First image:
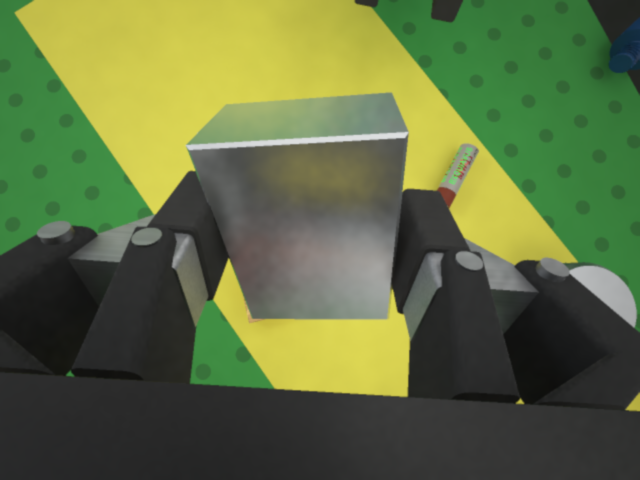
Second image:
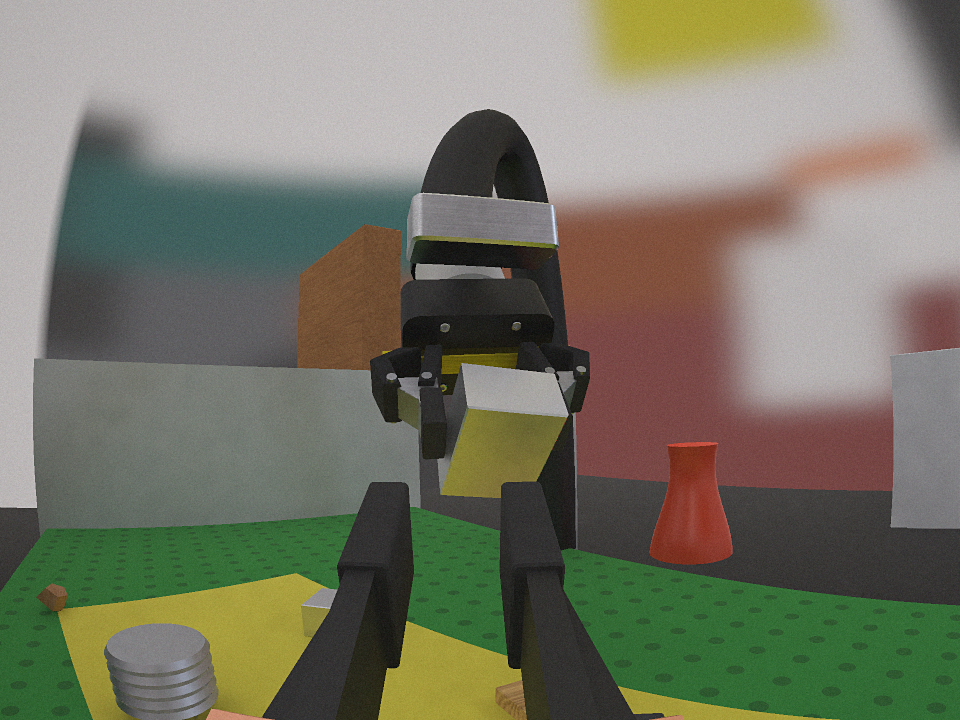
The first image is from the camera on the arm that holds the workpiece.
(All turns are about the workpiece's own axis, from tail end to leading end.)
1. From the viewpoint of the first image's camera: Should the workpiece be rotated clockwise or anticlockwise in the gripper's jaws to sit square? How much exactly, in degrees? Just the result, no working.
9° clockwise
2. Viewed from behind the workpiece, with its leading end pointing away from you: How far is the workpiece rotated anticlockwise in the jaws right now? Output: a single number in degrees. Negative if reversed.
9
